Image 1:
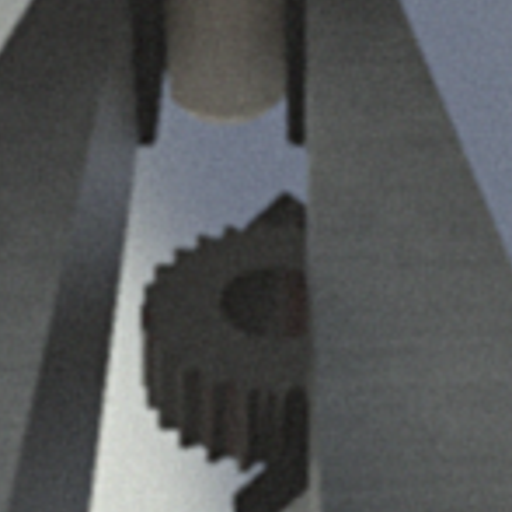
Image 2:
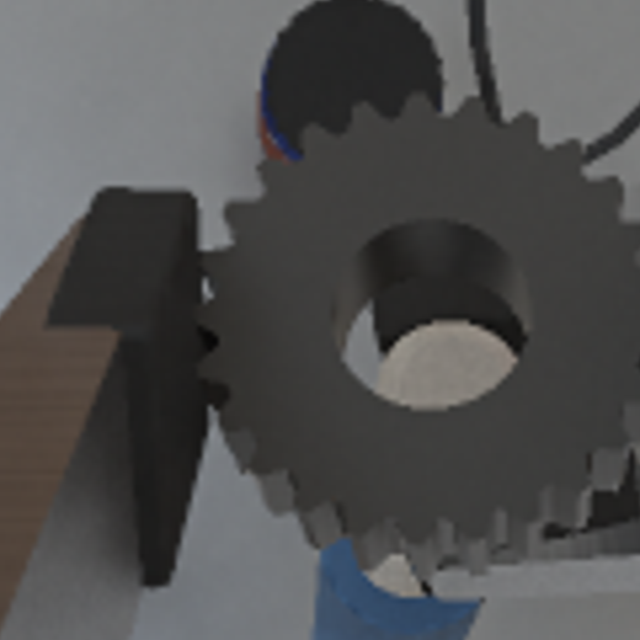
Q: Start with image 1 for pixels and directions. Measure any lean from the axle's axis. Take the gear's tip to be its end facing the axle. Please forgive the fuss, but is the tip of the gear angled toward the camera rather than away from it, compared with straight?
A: Yes

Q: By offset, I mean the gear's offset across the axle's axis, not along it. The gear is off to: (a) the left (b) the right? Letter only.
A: b

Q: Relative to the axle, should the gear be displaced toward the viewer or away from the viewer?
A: Toward the viewer

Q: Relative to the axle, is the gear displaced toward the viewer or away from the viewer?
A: Away from the viewer
